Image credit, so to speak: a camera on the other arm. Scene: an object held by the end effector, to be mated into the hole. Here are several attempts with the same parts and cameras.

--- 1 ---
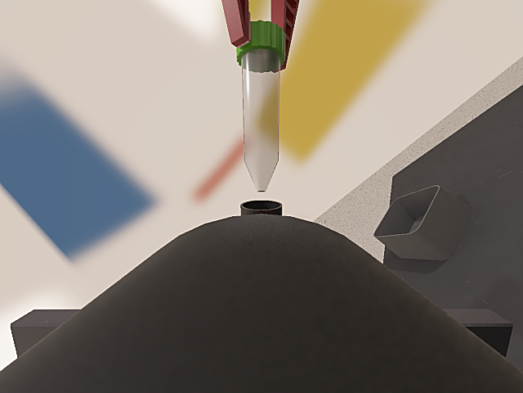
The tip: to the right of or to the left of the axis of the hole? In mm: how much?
0 mm
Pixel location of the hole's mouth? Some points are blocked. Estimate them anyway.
(261, 204)
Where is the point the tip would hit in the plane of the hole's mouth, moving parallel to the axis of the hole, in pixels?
(261, 204)
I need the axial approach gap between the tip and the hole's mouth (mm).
11 mm

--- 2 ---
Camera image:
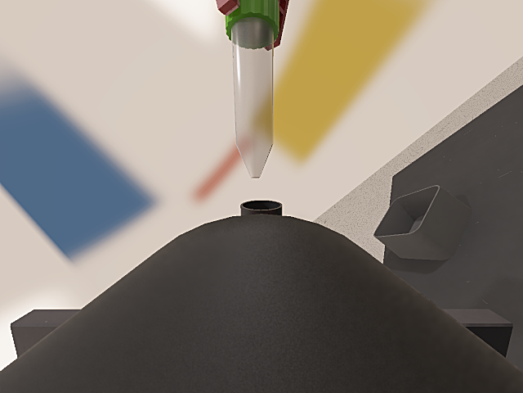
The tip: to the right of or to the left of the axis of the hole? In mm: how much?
left, 5 mm
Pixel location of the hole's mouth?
(261, 204)
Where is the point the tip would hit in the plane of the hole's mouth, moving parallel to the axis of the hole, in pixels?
(255, 206)
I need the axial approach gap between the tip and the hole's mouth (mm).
23 mm

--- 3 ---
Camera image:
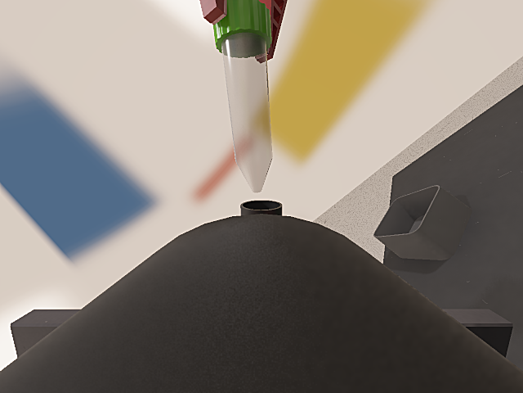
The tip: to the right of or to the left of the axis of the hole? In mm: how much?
left, 4 mm
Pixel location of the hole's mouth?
(261, 204)
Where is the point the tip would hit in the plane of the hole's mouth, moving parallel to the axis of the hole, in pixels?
(257, 206)
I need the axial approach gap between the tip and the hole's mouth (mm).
12 mm

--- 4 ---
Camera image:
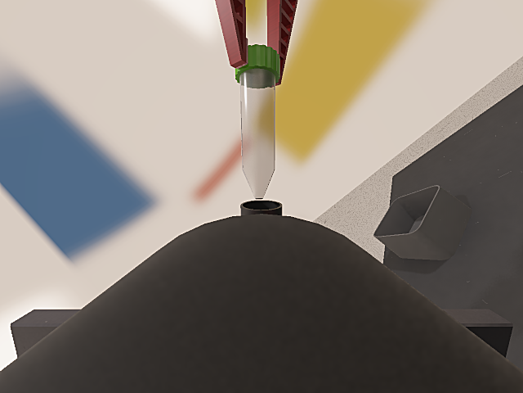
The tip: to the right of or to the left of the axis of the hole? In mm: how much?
left, 2 mm
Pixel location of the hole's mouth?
(261, 204)
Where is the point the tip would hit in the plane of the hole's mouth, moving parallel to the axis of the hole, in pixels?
(259, 203)
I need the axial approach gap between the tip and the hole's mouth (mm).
4 mm

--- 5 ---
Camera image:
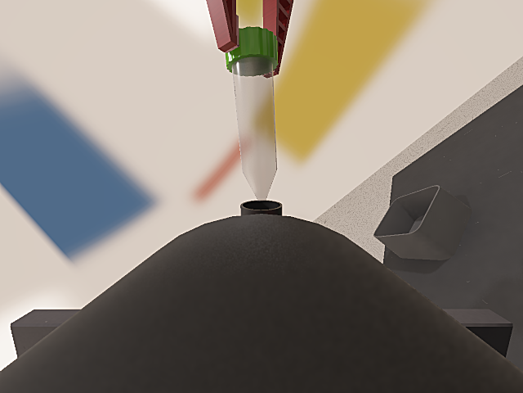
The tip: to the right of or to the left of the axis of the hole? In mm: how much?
0 mm
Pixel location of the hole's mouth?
(261, 204)
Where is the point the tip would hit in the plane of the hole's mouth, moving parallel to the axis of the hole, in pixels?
(261, 204)
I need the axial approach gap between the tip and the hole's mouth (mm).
4 mm
